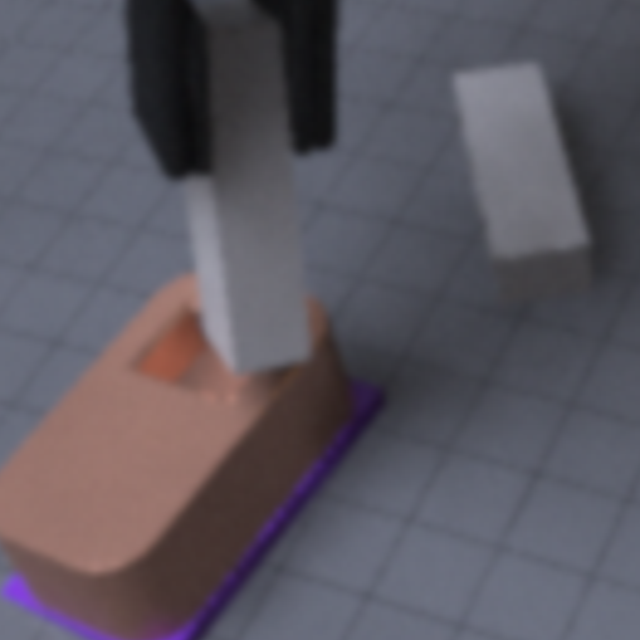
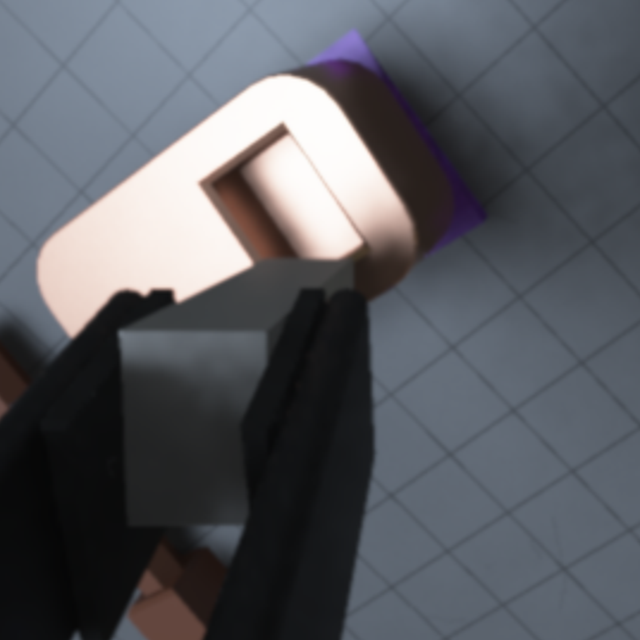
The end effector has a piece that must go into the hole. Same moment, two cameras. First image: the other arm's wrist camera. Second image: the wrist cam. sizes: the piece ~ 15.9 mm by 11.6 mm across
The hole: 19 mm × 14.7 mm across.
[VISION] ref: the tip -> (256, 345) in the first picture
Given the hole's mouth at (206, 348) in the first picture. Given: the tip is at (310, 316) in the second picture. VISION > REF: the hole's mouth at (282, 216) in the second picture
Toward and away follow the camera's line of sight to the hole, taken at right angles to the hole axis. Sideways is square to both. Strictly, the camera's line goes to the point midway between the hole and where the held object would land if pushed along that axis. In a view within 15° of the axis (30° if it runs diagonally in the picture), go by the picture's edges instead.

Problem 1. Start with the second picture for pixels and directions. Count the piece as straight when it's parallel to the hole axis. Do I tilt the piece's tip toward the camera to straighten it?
Yes.

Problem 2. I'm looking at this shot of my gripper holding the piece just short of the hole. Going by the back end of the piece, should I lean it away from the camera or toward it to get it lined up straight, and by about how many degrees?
Away from the camera, 18°

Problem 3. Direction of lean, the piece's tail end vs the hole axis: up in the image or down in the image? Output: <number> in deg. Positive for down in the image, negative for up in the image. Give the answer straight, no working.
-1

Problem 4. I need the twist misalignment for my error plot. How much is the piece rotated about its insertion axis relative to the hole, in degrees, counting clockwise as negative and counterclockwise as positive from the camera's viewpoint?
-33°

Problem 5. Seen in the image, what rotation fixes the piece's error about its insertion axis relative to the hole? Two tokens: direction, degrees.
anticlockwise 33

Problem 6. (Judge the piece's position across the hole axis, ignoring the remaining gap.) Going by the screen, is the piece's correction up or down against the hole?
The correction is up on the screen.

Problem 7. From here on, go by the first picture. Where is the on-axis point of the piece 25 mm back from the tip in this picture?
(239, 190)

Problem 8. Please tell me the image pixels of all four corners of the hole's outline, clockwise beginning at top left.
(188, 304), (281, 331), (226, 396), (133, 365)

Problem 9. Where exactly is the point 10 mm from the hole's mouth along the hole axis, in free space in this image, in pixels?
(187, 302)

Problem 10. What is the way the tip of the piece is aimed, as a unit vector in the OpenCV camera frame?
[0.06, 0.77, 0.63]

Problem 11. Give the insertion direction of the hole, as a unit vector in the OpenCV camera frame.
[0.21, 0.55, 0.81]

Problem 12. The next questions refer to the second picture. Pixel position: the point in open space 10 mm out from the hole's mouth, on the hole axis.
(248, 236)

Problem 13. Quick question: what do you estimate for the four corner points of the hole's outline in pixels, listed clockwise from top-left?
(205, 185), (282, 130), (361, 247), (283, 296)

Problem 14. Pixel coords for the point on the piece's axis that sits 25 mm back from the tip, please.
(269, 357)

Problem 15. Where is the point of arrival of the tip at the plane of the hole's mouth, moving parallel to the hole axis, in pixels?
(329, 299)

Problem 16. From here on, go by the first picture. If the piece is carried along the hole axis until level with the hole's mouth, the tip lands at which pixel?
(268, 375)

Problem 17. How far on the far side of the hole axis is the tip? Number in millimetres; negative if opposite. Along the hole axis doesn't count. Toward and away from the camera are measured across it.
-11.2
